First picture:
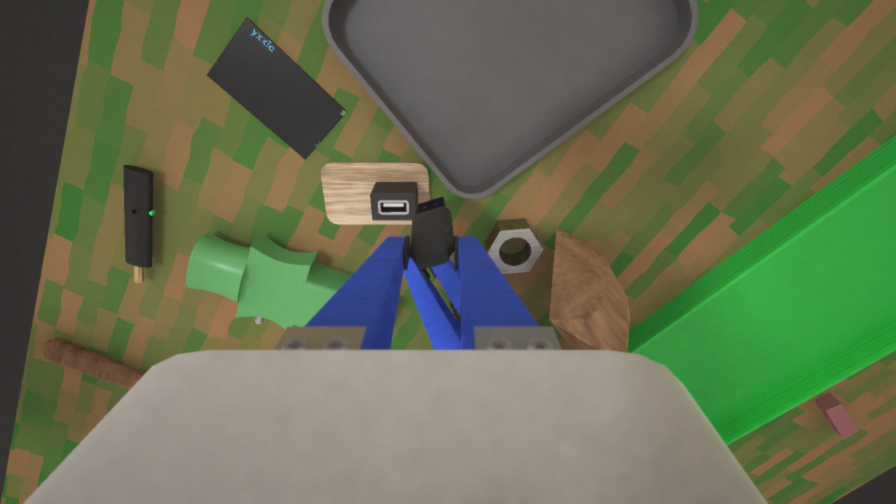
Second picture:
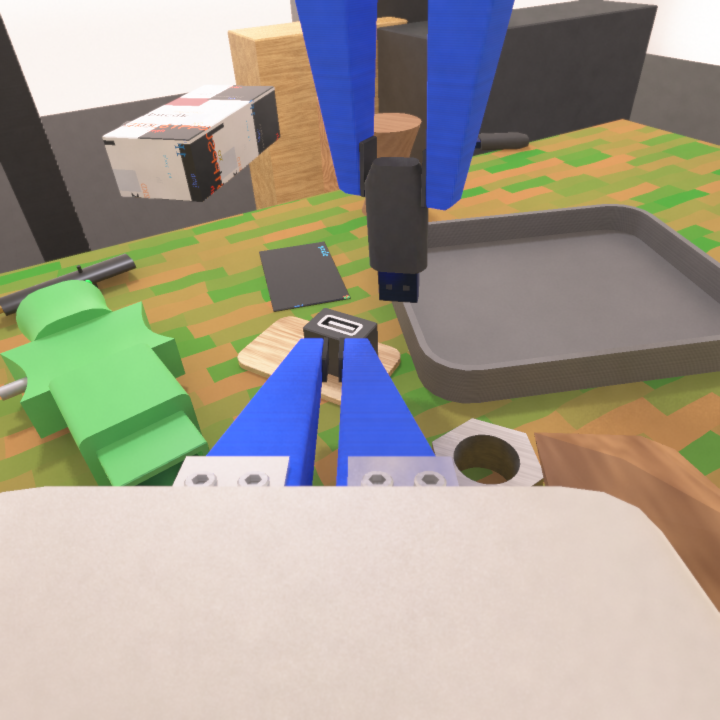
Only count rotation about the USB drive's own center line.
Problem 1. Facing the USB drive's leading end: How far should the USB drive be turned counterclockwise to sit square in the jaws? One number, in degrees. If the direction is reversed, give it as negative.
18
